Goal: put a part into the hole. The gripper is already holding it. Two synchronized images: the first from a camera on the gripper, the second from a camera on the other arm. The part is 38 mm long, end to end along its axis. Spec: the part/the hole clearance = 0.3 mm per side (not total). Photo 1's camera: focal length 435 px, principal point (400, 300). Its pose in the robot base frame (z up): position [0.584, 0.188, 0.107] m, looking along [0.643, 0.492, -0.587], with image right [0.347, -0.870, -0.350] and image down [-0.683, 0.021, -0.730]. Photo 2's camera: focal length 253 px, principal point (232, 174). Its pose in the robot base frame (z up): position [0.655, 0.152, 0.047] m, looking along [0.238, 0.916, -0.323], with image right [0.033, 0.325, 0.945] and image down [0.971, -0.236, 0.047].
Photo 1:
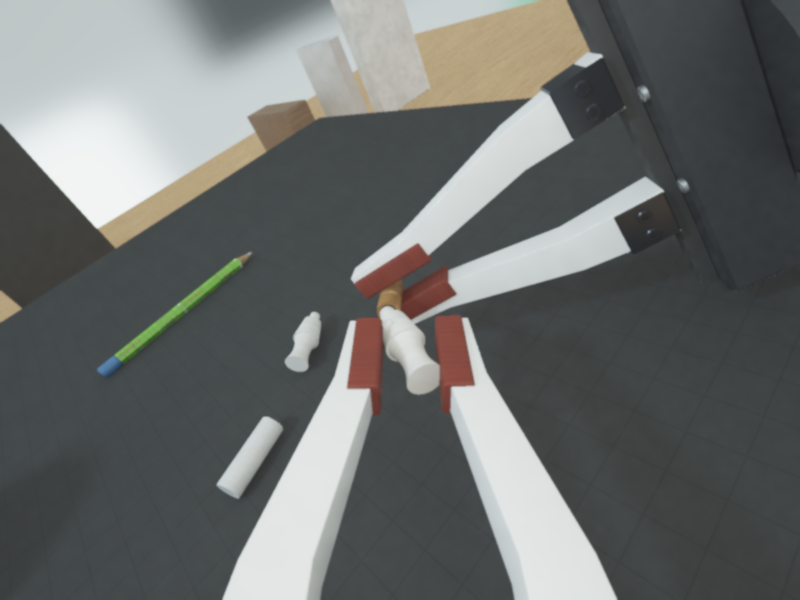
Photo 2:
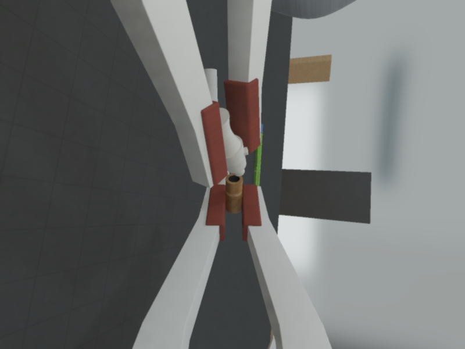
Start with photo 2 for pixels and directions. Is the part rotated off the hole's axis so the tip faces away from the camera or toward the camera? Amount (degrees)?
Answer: 17° away

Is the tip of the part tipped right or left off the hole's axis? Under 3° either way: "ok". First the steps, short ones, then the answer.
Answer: Tip at (239, 172)
20 mm back along its center line: (227, 147)
If it were straight, that would be at (240, 138)
The difference has a component of 12.4 px left
At about 2.15 px/mm, that's 12.4 / 2.15 = 5.8 mm
Its back end leans asin(5.8 / 20) = 17° that way, so its tip points right
So: Right

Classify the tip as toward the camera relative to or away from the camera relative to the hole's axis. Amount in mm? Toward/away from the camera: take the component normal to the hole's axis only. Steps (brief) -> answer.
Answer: Photo 2: tip at (239, 172), hole at (234, 178)
Photo 1: tip at (386, 312), hole at (388, 311)
Let g be the gap along the axis, d the offset away from photo 2's camera, and s the offset to the right in photo 2
s ≈ 2.9 mm
In photo 2 it looks 3.5 mm out along the axis: 0.78 g + 0.62 d - 0.01 s = 3.5
In photo 1 it looks -0.7 mm across the axis (right is positive): -0.72 d - 0.69 s = -0.7
Solving: g = 6.0 mm, d = -1.8 mm
So: 1.8 mm toward

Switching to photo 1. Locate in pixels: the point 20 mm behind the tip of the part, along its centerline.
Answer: (405, 344)

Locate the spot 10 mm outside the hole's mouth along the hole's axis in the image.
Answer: (386, 325)

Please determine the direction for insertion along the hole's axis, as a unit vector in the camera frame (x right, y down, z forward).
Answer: [0.06, -0.50, 0.87]

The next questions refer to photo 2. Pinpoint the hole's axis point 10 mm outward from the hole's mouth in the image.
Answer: (234, 163)

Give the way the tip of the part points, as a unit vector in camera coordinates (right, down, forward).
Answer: [0.29, 0.56, 0.77]

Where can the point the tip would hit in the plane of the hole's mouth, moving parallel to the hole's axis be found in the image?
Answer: (239, 180)

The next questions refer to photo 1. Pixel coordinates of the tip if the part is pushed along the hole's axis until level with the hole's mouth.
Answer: (387, 304)
